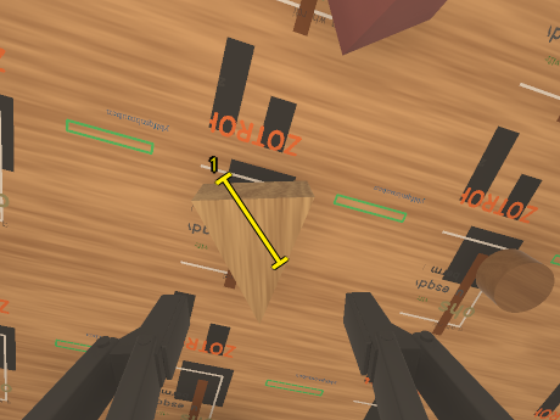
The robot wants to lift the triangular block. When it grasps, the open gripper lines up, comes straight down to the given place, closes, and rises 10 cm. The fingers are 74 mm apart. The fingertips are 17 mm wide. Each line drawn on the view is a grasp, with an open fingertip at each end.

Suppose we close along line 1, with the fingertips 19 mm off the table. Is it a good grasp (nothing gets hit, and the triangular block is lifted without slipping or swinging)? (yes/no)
no
